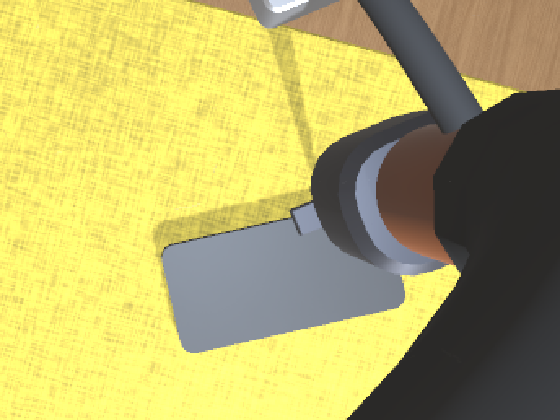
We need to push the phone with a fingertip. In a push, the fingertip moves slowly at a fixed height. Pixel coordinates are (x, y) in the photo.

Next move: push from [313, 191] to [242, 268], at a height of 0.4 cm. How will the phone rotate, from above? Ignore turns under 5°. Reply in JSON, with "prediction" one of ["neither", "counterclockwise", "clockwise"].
{"prediction": "counterclockwise"}
